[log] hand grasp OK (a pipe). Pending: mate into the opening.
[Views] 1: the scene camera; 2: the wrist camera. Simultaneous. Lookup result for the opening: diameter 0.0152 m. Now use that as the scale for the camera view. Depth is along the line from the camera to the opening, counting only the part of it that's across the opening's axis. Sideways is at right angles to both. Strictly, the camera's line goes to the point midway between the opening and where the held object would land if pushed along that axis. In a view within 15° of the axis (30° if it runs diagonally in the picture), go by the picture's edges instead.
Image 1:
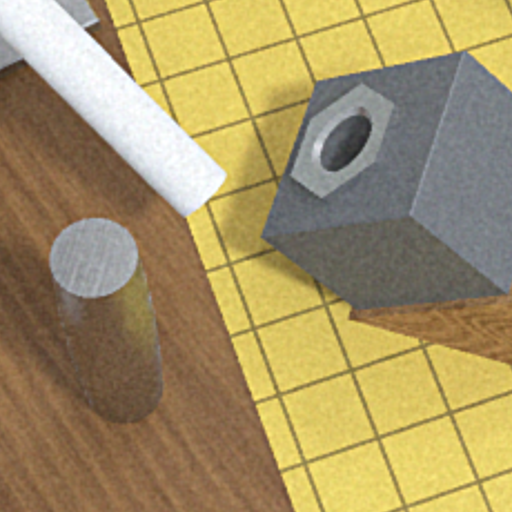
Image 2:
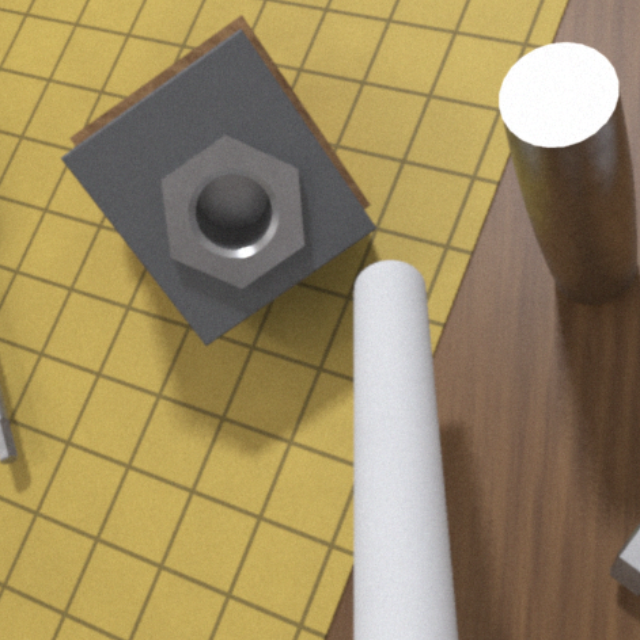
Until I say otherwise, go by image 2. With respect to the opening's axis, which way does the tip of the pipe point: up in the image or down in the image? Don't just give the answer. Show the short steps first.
Tip at (390, 290)
50 mm back along its center line: (398, 473)
If it were straight, that would be at (438, 367)
The difference has a component of 113.6 px down in the image
At about 6.05 px/mm, that's 113.6 / 6.05 = 18.8 mm
Its tail end leans asin(18.8 / 50) = 22° that way, so its tip points up in the image
Answer: up
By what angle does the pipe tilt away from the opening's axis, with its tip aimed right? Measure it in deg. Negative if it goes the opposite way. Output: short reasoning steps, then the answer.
Tip at (390, 290)
50 mm back along its center line: (398, 473)
If it were straight, that would be at (438, 367)
The difference has a component of 33.8 px left
At about 6.39 px/mm, that's 33.8 / 6.39 = 5.3 mm
Its tail end leans asin(5.3 / 50) = 6° that way, so its tip points right
Answer: 6
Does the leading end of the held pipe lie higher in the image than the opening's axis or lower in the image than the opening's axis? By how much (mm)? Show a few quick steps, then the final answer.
Tip at (390, 290), opening at (234, 213)
Gap along the axis ≈ 10.0 mm
Pushed straight in, it lands at (382, 278)
Its miss has a component of 68.6 px down in the image
Scale that way ≈ 4.89 px/mm
Offset = 68.6 / 4.89 = 14.0 mm
Answer: lower, 14.0 mm
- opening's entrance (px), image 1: (341, 140)
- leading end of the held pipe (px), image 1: (204, 194)
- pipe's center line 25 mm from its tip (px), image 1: (126, 117)
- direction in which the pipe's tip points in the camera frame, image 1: [0.68, 0.69, 0.24]
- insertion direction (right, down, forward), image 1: [0.63, 0.50, 0.59]
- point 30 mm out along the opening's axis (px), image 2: (234, 242)
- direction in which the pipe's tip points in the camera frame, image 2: [0.00, -0.63, 0.78]
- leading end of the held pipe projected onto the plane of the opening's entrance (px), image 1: (233, 217)
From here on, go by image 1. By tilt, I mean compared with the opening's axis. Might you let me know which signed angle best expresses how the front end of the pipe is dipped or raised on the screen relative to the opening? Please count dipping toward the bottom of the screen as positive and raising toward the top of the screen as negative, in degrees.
+7°
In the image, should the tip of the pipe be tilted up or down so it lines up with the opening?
up
